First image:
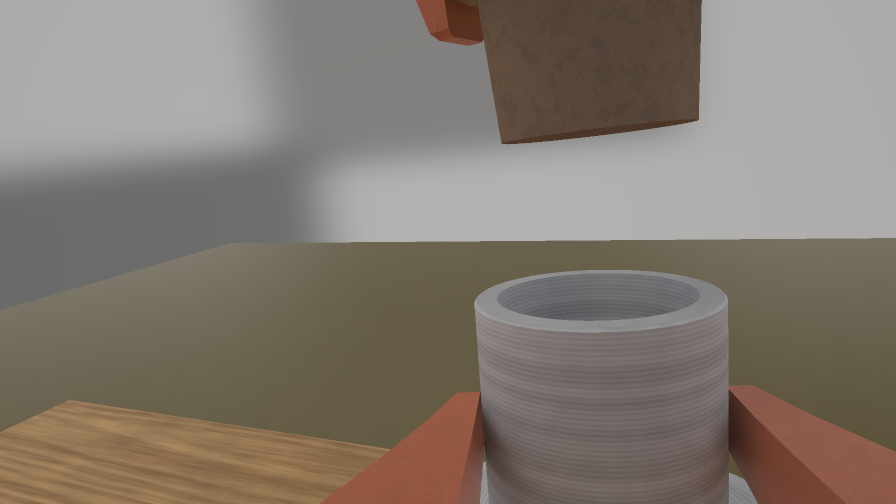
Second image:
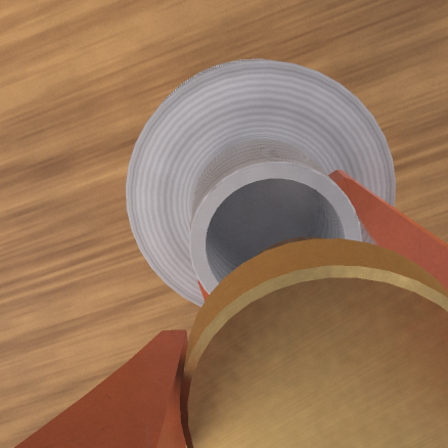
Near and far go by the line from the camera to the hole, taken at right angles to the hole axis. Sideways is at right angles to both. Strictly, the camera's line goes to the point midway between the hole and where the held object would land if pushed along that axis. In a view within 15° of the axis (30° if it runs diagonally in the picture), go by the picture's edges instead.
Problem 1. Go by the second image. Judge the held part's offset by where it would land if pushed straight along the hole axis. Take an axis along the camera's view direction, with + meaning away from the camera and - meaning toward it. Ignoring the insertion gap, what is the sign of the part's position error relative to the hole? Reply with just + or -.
+

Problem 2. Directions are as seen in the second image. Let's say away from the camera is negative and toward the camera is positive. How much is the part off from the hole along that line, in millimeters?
-4.1 mm

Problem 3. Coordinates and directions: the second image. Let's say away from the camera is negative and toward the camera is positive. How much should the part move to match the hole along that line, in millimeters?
+4.1 mm

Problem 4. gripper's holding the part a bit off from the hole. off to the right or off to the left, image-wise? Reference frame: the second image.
to the right

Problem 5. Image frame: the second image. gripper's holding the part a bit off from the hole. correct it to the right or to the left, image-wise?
to the left

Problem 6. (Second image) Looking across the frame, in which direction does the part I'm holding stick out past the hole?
To the right.

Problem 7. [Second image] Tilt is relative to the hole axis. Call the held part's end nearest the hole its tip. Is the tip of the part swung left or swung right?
It's swung right.

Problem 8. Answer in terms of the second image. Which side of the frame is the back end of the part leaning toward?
Left

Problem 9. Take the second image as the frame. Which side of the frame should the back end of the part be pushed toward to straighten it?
Right
